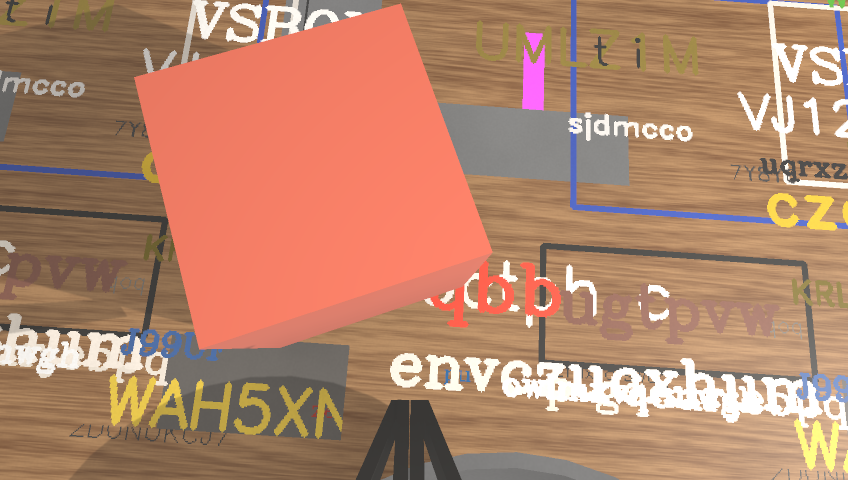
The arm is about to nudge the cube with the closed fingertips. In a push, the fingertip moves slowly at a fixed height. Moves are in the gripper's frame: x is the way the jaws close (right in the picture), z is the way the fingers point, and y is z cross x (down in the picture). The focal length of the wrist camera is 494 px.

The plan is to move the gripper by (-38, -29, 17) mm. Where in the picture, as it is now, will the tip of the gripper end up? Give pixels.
(240, 248)

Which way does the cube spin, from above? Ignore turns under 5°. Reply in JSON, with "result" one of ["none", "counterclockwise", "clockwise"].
{"result": "clockwise"}
